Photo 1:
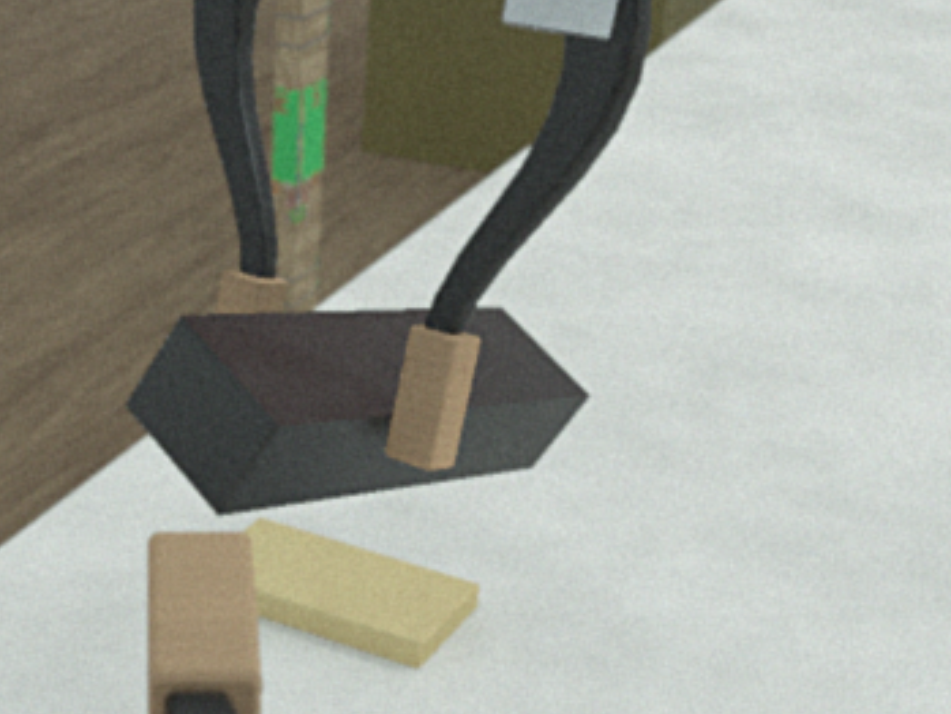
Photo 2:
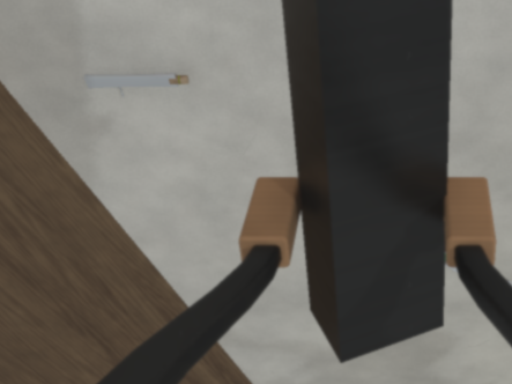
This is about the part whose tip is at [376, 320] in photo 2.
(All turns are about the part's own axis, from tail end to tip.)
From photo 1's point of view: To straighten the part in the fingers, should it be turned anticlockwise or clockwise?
anticlockwise

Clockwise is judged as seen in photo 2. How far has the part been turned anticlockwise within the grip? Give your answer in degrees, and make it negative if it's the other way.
27

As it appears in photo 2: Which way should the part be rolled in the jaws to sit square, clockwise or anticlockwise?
clockwise

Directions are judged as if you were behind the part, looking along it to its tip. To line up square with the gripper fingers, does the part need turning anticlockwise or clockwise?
clockwise
